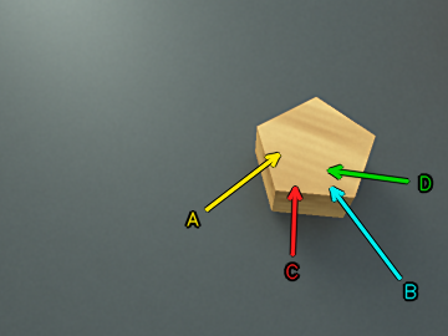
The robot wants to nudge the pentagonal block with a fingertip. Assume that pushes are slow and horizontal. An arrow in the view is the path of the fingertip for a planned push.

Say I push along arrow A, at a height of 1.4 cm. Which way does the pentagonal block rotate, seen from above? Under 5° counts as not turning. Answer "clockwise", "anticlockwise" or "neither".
clockwise
